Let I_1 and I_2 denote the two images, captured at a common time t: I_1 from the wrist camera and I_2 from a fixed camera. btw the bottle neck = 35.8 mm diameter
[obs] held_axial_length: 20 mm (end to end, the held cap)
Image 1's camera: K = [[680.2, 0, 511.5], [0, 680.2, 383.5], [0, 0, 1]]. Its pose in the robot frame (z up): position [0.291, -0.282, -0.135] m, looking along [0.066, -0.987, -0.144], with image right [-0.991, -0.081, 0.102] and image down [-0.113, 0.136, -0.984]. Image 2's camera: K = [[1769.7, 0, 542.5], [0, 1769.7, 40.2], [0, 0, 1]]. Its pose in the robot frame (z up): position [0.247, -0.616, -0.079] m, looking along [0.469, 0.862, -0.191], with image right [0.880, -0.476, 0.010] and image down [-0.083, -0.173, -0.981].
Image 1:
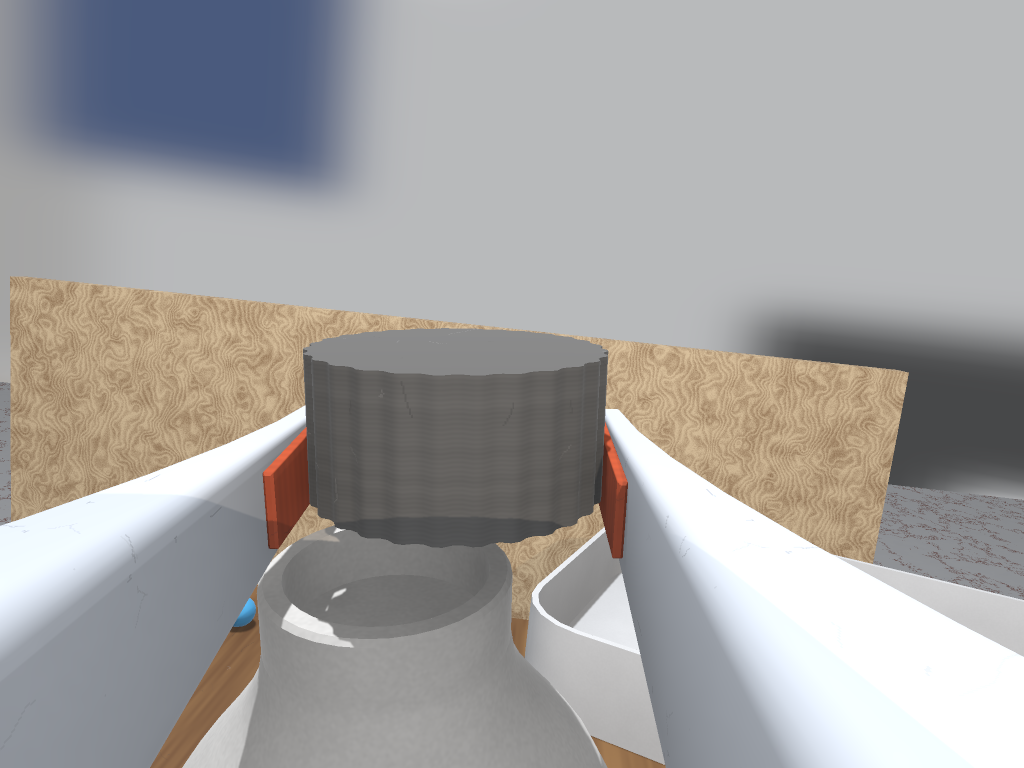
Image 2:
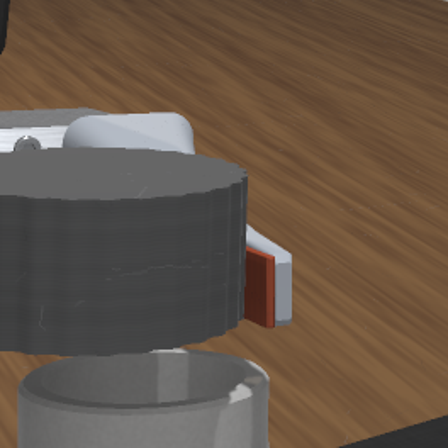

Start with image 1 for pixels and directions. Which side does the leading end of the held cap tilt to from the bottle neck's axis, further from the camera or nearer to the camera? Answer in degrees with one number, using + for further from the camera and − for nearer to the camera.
-2
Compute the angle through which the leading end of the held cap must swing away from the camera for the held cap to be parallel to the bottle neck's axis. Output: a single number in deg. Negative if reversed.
2
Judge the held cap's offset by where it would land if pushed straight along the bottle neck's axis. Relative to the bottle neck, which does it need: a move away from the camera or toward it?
toward
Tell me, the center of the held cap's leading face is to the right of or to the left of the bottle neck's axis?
Right
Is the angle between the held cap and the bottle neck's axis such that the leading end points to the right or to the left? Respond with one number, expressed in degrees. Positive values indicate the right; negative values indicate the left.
0
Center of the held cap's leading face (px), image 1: (457, 484)
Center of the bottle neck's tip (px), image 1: (388, 567)
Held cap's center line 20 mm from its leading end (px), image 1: (458, 350)
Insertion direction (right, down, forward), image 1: [-0.02, 0.97, 0.24]
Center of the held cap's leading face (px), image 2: (92, 315)
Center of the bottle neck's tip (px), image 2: (145, 376)
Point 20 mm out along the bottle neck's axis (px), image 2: (146, 241)
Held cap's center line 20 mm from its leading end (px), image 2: (95, 174)
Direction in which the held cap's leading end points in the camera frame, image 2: [-0.05, 0.99, 0.10]
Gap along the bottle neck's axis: 11.0 mm
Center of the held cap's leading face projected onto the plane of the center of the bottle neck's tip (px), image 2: (92, 392)
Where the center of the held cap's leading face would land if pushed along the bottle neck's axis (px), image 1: (457, 553)
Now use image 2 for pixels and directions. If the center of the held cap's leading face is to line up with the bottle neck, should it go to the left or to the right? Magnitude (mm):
Right, 7.4 mm
